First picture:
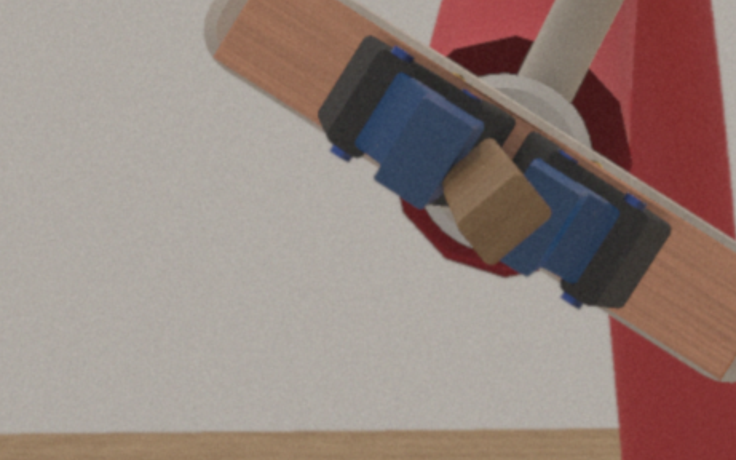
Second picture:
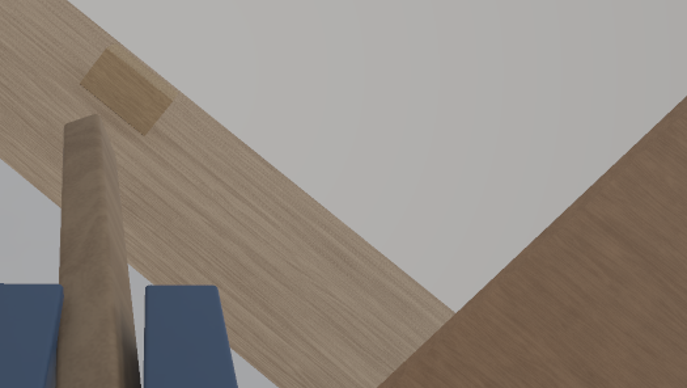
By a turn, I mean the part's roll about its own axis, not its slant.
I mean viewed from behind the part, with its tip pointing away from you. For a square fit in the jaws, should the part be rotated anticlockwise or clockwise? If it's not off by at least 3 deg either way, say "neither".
Clockwise

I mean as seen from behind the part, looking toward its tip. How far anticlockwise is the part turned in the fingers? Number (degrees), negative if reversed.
18

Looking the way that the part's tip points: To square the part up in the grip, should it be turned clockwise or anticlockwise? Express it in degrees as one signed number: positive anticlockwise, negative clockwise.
-18
